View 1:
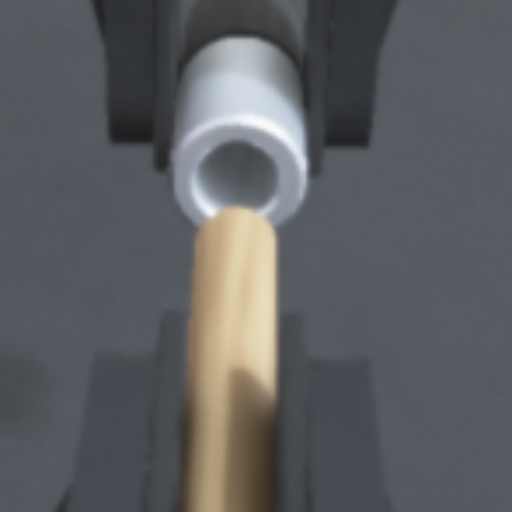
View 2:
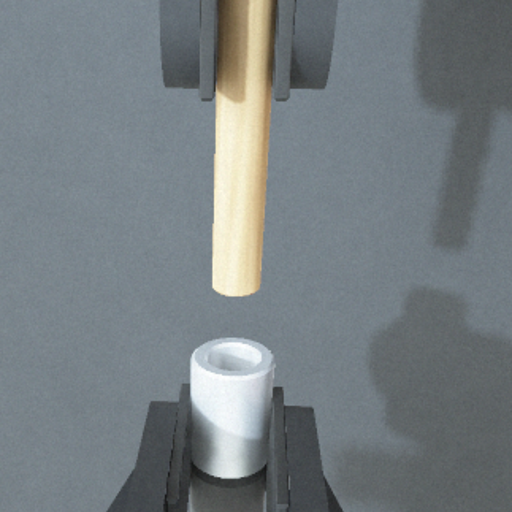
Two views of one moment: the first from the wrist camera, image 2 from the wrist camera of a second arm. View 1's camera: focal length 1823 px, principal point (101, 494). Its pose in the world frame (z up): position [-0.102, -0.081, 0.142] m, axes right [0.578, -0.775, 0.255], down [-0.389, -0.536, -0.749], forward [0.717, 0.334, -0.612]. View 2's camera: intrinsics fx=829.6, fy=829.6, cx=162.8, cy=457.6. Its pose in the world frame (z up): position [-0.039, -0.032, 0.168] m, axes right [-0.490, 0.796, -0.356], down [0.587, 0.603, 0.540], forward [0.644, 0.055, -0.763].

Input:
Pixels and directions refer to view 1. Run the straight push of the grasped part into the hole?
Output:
Yes. It's lined up and straight, so push it straight in.
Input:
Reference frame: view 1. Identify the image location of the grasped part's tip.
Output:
(235, 240)
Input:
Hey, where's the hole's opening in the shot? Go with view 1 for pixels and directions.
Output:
(237, 181)
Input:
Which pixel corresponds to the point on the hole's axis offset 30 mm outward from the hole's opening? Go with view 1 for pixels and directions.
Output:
(230, 385)
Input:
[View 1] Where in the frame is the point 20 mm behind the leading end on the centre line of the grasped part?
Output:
(230, 384)
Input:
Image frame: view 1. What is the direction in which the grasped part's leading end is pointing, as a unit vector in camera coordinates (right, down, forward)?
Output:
[0.07, -0.59, 0.80]
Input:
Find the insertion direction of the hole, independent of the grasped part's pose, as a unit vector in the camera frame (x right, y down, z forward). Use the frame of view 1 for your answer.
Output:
[0.07, -0.59, 0.80]
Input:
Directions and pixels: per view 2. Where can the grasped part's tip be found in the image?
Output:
(236, 287)
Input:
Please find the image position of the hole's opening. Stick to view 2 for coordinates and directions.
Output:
(233, 356)
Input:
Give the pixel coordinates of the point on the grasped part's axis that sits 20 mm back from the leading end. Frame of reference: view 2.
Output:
(243, 119)
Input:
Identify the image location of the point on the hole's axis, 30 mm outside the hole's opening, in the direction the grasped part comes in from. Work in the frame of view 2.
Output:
(243, 118)
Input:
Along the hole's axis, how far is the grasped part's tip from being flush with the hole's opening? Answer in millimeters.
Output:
9.9 mm
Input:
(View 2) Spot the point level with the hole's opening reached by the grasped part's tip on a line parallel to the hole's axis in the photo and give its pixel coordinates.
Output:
(233, 356)
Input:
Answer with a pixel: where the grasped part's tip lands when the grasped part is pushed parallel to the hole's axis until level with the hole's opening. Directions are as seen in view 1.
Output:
(237, 181)
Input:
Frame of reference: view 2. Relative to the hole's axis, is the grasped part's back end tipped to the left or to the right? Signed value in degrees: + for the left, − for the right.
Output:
0
